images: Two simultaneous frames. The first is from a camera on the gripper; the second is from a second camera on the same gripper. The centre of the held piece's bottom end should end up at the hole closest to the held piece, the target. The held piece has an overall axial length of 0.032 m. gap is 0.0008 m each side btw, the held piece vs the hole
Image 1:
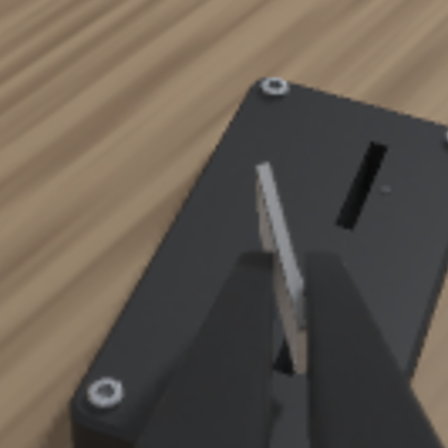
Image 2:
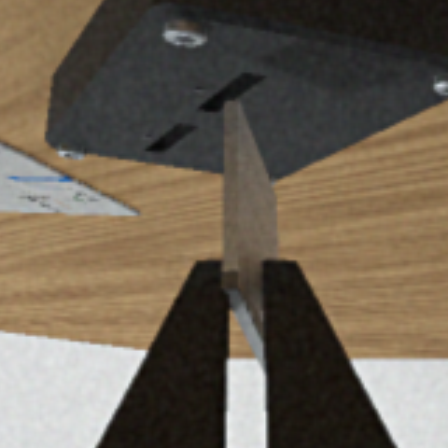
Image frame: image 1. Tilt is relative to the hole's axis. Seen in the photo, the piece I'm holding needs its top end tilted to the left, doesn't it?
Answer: No

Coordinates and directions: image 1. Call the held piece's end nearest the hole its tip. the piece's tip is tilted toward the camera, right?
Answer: no

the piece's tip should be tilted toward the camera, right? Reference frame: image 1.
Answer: yes

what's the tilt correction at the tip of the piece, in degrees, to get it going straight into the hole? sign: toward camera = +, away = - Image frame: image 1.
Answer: +27°

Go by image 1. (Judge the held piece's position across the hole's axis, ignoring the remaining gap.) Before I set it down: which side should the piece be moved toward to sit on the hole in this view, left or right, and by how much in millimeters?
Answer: Right, 3.8 millimeters

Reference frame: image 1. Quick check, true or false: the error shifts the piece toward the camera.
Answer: True

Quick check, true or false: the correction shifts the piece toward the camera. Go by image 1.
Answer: False

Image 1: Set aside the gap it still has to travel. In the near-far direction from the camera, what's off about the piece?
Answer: It's too near the camera.

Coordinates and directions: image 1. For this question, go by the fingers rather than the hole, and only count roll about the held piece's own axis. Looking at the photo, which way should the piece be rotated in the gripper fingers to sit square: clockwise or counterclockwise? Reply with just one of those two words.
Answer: clockwise

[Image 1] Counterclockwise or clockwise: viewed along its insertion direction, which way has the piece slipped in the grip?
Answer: It has slipped counterclockwise in the grip.

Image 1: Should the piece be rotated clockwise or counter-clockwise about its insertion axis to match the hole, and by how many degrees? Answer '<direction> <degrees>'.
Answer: clockwise 34

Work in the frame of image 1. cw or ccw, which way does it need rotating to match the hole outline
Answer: cw

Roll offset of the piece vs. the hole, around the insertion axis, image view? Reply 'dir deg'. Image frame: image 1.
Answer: ccw 34
